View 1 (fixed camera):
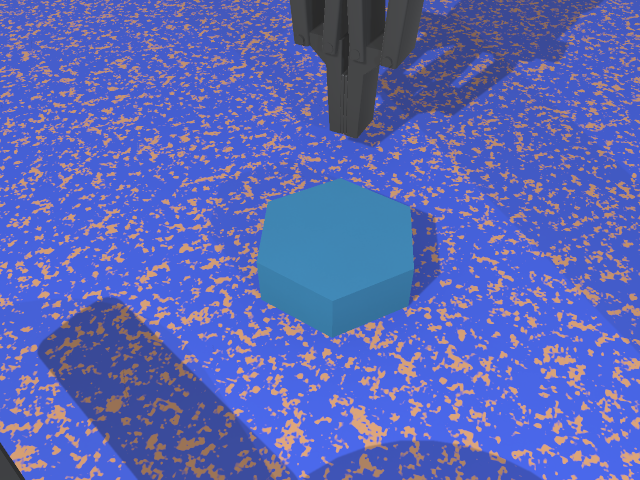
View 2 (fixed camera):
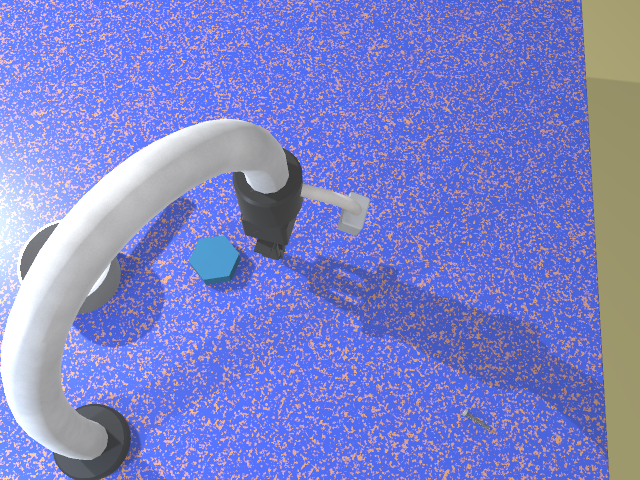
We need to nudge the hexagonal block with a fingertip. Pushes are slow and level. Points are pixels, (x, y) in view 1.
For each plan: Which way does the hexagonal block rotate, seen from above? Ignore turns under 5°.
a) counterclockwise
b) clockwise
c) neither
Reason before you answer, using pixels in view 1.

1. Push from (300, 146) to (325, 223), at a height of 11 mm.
Center of mass: (336, 252)
Looking along the push, its line passes 1 mm right of the center of mass.
That leaves almost no lever to turn it.
Answer: c
